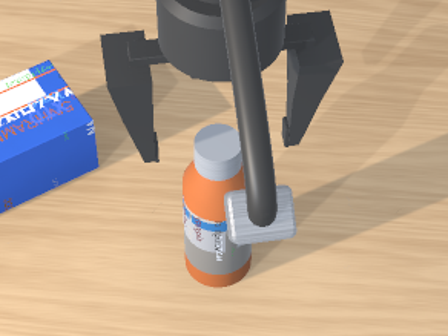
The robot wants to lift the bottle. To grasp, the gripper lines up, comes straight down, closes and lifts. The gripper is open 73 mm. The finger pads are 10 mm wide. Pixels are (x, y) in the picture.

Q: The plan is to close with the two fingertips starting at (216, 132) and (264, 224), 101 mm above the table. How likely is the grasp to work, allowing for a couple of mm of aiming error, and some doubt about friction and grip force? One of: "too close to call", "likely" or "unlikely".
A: too close to call
